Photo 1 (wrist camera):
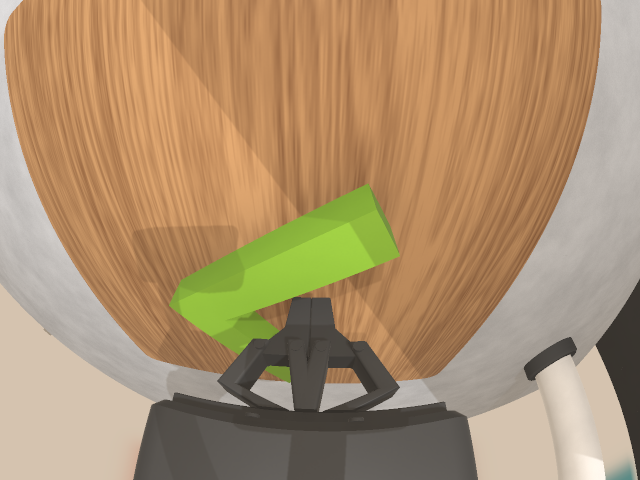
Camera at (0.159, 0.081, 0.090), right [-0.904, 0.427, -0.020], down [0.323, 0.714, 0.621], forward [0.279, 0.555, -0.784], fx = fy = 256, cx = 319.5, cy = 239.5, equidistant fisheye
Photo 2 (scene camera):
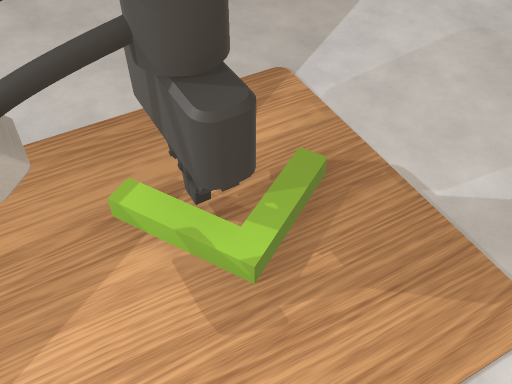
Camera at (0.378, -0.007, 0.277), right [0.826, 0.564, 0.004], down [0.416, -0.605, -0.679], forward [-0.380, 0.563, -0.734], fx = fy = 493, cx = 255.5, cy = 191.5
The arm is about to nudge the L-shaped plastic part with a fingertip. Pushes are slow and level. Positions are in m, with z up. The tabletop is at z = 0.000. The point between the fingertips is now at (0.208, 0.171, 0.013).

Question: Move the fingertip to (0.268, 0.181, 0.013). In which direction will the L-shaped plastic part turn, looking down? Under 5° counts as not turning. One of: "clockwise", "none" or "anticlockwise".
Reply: none

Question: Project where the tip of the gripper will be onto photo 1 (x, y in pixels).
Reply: (233, 334)

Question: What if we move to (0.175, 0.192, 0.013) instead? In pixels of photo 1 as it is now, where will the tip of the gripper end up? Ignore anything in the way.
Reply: (386, 310)

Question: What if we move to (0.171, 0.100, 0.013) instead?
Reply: (317, 142)

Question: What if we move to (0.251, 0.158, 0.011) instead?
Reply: (230, 305)

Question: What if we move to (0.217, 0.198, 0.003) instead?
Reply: (318, 319)

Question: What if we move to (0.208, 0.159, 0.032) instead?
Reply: (297, 324)

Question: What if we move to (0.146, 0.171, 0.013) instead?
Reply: (435, 267)

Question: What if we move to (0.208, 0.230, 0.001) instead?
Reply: (351, 337)
